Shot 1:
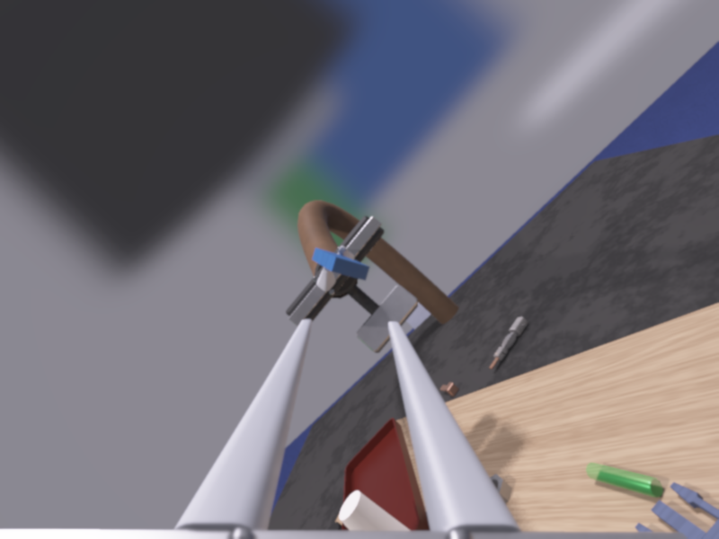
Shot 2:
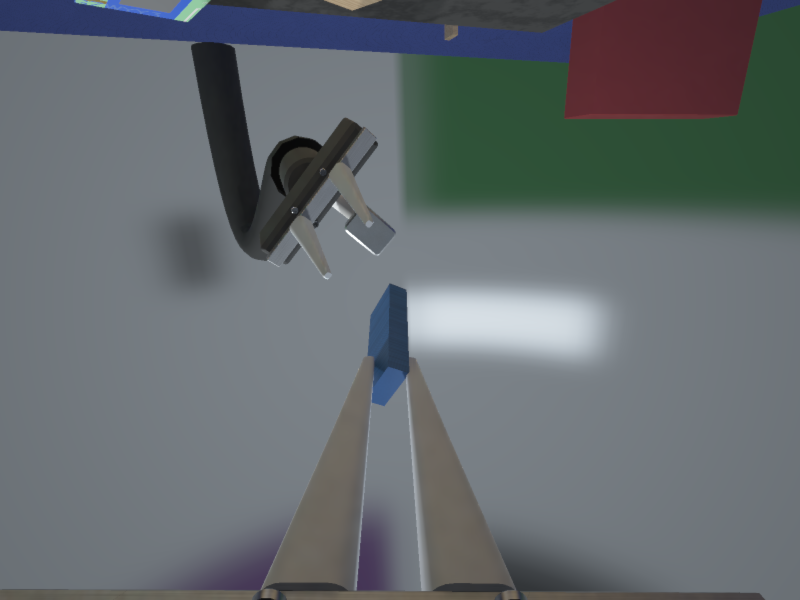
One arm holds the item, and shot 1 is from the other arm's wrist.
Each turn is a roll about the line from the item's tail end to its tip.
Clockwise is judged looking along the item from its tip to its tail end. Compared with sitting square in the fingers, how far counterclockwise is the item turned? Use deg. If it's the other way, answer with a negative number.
+24

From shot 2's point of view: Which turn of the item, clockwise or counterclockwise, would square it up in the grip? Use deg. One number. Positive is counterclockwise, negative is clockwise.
+24

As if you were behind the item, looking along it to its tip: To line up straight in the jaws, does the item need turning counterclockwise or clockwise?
counterclockwise

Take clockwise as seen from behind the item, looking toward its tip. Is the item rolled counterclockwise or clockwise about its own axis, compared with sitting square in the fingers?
clockwise
